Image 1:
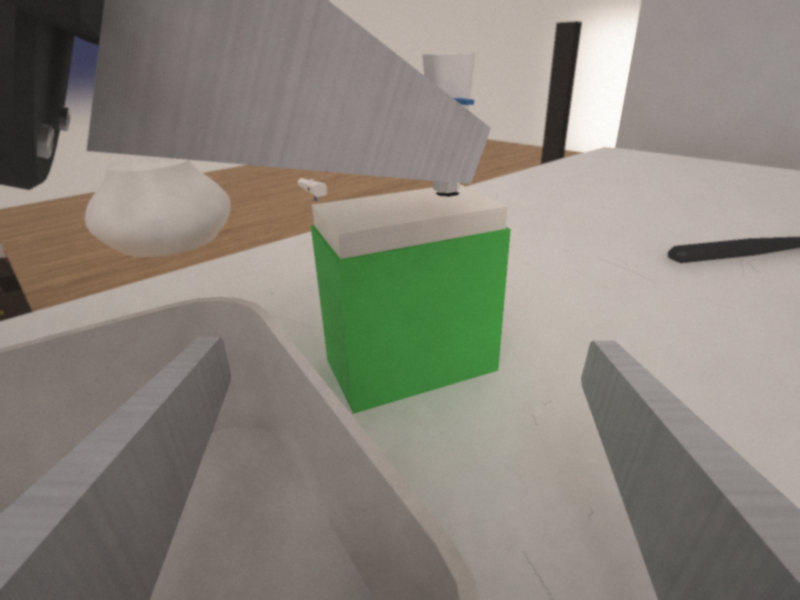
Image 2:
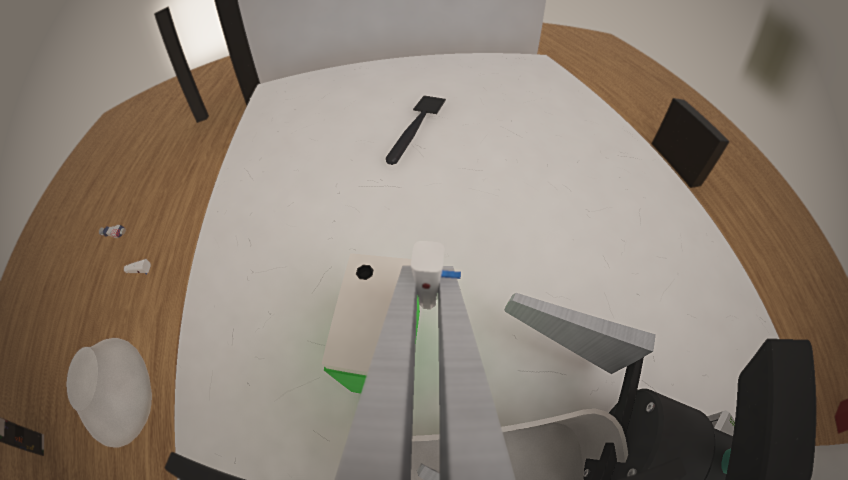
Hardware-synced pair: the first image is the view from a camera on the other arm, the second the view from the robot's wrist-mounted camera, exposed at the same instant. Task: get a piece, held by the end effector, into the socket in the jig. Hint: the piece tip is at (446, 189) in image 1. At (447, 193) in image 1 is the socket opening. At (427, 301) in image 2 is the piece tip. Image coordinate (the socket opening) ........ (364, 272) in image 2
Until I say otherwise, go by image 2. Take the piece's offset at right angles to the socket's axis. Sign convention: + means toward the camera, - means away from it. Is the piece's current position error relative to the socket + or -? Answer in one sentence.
The error is +.
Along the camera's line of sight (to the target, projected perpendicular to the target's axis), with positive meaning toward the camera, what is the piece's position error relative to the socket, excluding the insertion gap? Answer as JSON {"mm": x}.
{"mm": 26.9}
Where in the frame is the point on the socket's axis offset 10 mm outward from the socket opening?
(361, 260)
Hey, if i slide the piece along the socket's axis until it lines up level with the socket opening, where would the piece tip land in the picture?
(427, 312)
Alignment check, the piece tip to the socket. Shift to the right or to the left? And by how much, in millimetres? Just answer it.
Left, 25.2 mm
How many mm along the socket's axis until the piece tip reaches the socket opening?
11.3 mm
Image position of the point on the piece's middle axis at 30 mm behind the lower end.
(427, 262)
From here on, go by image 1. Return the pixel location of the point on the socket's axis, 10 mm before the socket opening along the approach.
(448, 165)
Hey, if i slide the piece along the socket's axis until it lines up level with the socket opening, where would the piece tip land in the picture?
(445, 227)
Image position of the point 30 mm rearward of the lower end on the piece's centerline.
(448, 71)
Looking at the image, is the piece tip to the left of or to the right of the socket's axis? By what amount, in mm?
Left, 0.4 mm
